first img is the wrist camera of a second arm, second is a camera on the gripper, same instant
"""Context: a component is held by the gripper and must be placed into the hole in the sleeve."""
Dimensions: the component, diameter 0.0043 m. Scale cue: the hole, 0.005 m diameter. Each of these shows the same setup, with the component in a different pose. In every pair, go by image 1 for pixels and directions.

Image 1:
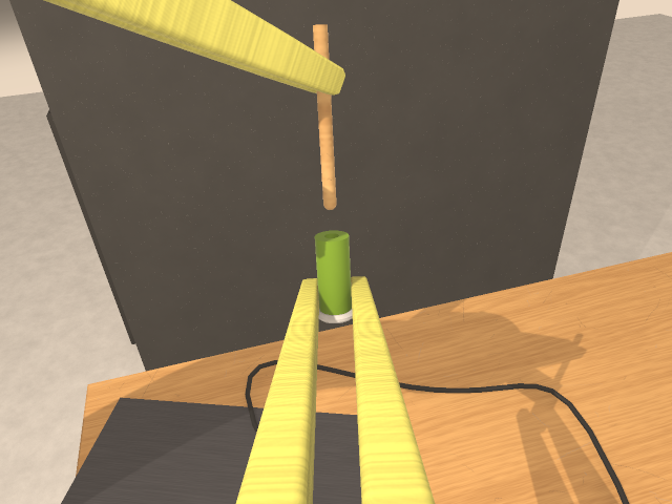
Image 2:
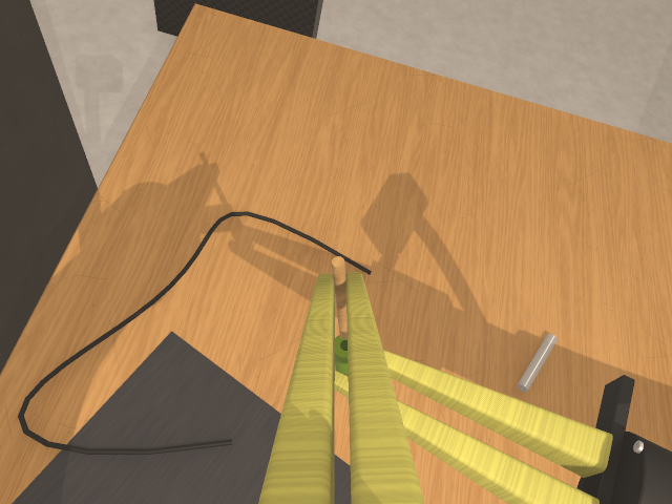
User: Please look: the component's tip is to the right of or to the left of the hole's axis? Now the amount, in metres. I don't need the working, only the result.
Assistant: 0.000 m
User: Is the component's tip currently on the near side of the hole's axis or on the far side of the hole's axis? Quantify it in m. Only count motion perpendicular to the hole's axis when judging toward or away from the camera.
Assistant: 0.000 m

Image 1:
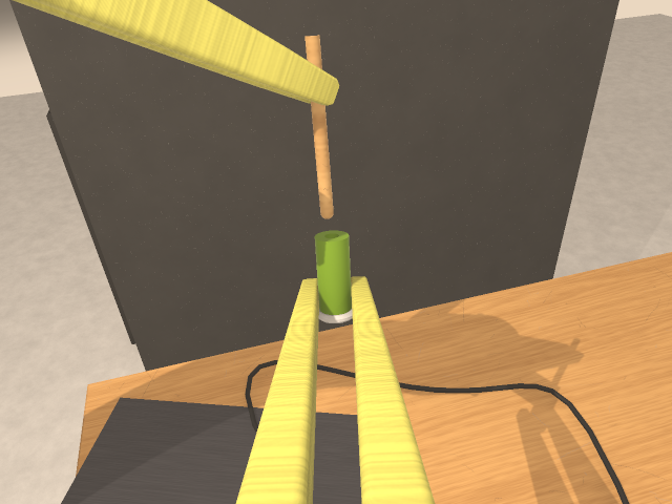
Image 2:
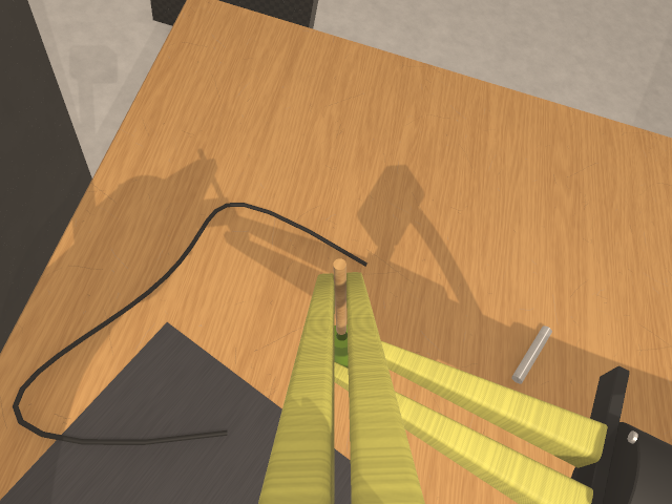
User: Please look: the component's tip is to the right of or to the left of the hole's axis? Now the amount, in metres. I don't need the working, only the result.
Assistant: left, 0.001 m
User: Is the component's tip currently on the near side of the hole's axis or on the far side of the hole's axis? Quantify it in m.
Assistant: 0.000 m

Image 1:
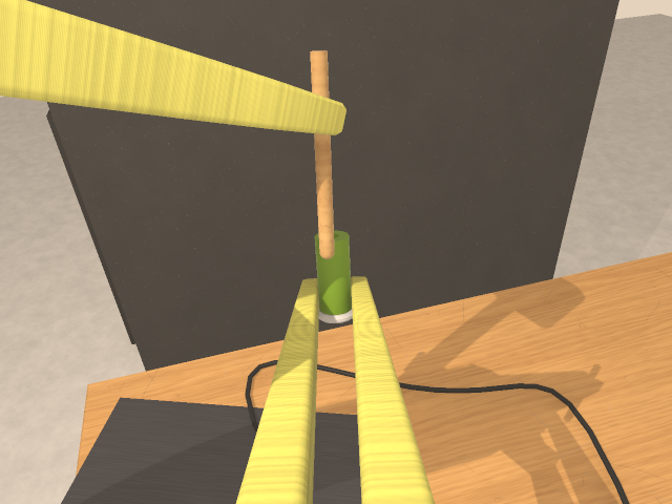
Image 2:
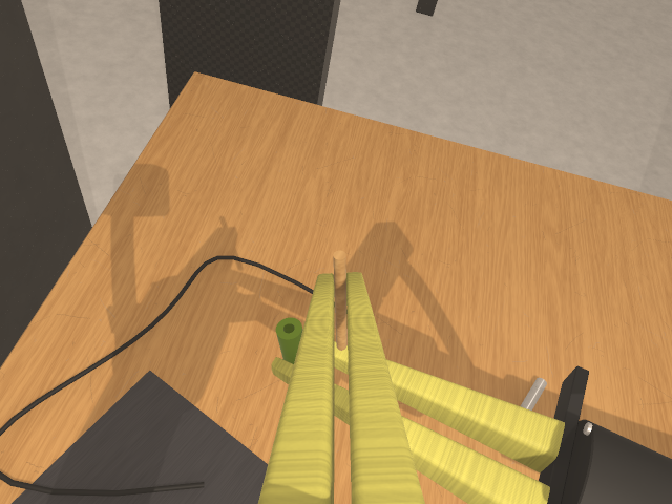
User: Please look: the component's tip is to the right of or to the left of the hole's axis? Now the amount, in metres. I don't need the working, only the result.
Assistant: left, 0.002 m
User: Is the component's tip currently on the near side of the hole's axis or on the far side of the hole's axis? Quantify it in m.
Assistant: near side, 0.026 m
